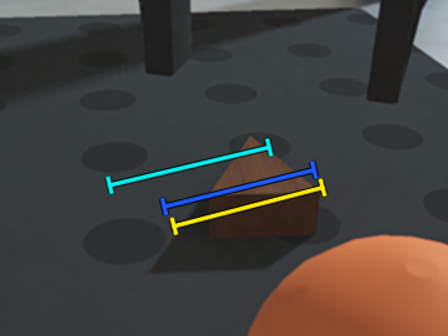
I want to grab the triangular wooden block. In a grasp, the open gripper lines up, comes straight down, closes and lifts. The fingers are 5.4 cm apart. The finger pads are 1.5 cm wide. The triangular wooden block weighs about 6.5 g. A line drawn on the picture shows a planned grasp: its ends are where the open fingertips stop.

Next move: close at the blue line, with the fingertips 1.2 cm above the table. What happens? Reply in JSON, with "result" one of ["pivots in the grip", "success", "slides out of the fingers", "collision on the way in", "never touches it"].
{"result": "success"}
